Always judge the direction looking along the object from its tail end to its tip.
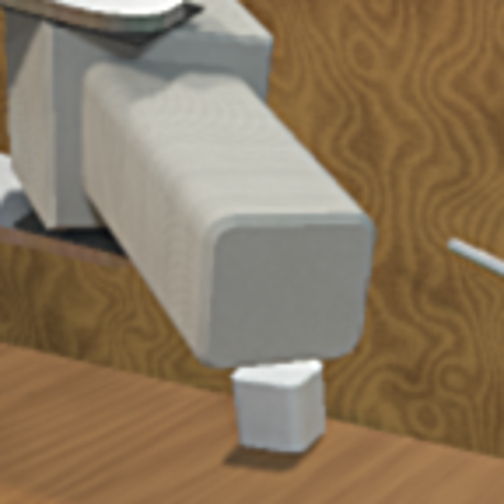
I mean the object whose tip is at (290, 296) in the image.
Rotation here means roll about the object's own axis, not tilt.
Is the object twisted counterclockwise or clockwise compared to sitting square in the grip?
counterclockwise
